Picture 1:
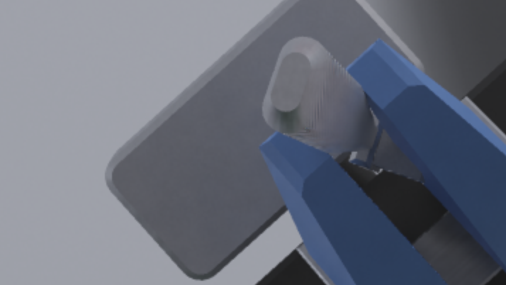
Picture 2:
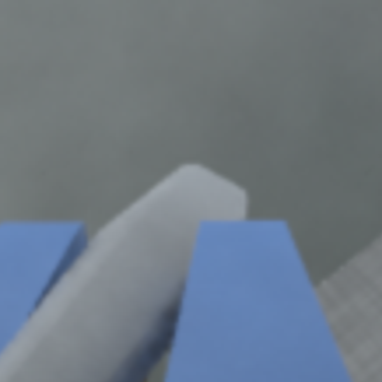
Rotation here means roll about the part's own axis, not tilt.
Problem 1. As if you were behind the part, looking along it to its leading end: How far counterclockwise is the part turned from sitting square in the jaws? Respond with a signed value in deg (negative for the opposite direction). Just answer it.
-29

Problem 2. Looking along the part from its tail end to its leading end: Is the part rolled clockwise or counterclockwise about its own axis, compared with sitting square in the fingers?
clockwise

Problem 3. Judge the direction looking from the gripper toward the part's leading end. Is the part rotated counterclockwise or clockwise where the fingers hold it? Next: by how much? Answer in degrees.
clockwise, 29 degrees
